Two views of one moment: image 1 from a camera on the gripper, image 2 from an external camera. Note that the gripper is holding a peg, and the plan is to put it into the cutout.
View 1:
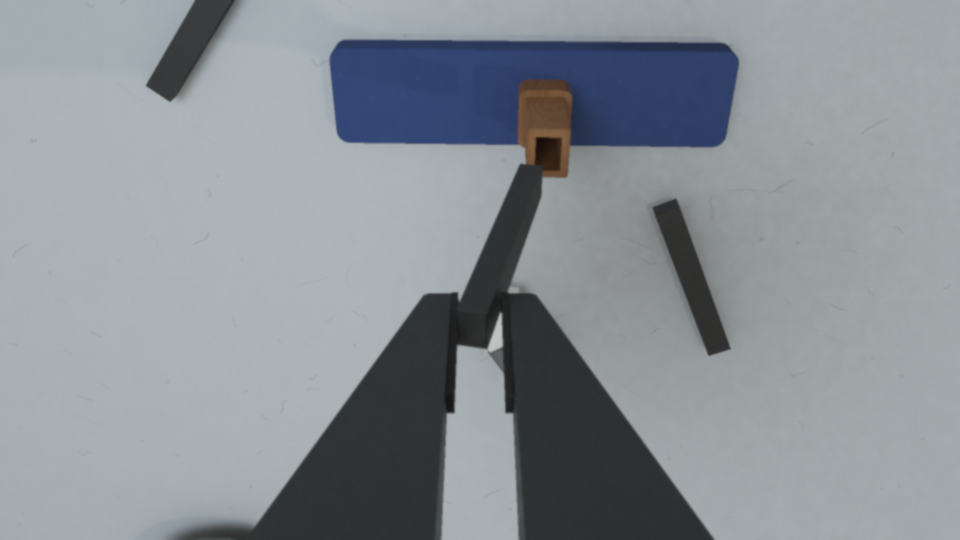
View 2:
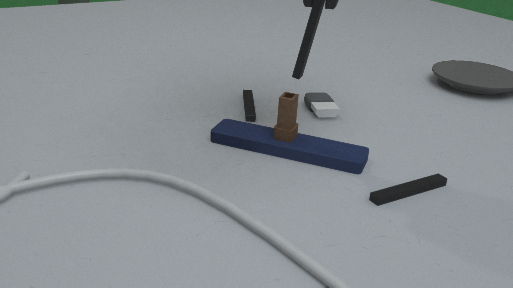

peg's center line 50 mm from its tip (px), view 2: (315, 13)
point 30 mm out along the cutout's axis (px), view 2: (292, 58)

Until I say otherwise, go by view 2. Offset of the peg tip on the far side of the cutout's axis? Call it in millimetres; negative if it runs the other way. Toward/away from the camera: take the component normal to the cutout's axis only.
-1

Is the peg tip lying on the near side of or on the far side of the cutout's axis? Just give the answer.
near side

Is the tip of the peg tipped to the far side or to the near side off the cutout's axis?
far side

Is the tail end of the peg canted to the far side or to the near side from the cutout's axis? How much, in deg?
near side, 3.0°

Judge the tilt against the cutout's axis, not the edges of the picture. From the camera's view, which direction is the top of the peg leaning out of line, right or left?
Right

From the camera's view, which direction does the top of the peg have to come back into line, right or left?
Left
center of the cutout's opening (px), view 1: (548, 154)
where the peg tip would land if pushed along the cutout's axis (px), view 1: (529, 154)

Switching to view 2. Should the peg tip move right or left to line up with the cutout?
left
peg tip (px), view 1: (531, 179)
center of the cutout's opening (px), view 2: (288, 95)
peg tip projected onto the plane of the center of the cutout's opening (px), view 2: (295, 96)
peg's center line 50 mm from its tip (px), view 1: (490, 282)
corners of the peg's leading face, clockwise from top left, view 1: (520, 162), (543, 165), (541, 195), (519, 193)
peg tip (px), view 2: (296, 77)
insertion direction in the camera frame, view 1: [0.03, -0.53, 0.85]

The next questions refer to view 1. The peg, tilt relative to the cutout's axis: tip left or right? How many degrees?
right, 10.9°

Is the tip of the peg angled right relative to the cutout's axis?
yes
